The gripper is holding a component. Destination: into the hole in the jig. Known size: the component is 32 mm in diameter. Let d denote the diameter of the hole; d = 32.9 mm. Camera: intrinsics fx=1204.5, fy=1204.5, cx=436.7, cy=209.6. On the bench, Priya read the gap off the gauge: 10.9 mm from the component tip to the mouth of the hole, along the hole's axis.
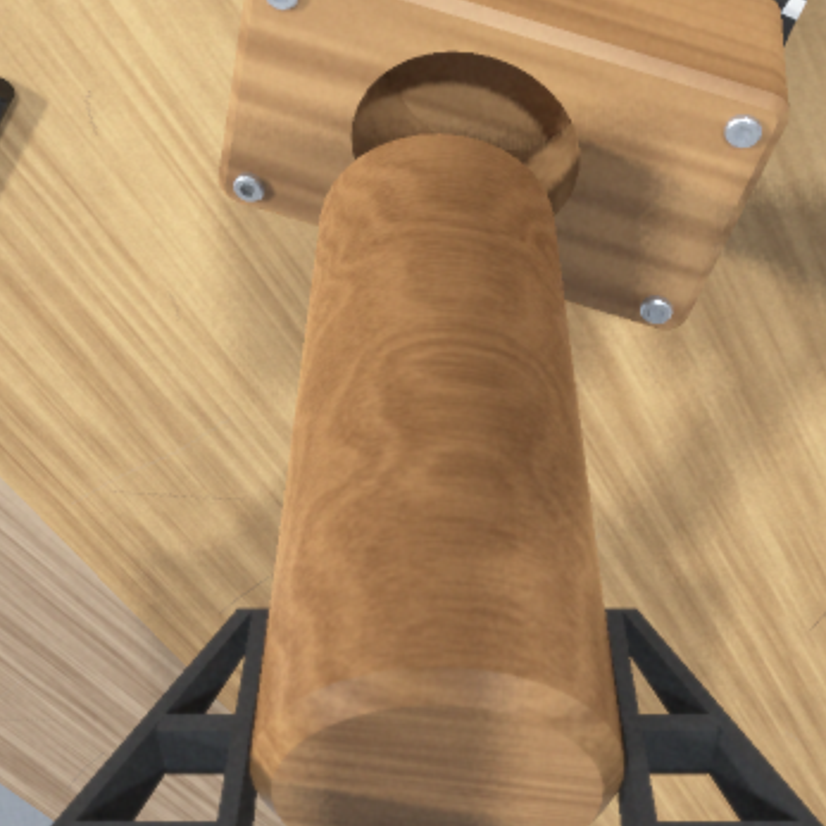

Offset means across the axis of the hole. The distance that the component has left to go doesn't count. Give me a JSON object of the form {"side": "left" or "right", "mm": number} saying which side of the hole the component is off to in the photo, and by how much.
{"side": "left", "mm": 0.8}

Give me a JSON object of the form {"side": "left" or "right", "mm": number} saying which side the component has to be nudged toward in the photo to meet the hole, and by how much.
{"side": "right", "mm": 0.8}

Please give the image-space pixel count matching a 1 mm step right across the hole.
7.0

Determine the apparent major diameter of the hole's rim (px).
231 px

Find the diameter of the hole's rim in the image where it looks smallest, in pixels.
187 px

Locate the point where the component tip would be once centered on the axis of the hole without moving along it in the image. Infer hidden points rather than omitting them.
[450, 198]

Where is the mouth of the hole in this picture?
[464, 153]

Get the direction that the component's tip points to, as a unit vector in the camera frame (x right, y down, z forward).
[0.00, -0.60, 0.80]

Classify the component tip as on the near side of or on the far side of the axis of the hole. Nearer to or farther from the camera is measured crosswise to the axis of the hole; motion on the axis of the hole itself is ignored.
far side

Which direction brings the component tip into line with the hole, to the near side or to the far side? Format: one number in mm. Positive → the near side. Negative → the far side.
4.9

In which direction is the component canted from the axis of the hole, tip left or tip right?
left

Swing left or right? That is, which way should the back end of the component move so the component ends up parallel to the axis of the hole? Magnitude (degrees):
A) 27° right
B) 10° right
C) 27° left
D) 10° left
D

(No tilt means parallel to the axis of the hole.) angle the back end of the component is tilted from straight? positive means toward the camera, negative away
+3°

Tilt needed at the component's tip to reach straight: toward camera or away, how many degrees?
Toward, 3°

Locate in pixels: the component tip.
[437, 223]

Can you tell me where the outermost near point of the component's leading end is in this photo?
[460, 140]

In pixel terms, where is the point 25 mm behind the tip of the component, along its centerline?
[437, 348]

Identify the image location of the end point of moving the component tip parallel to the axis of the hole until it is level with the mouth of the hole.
[450, 177]
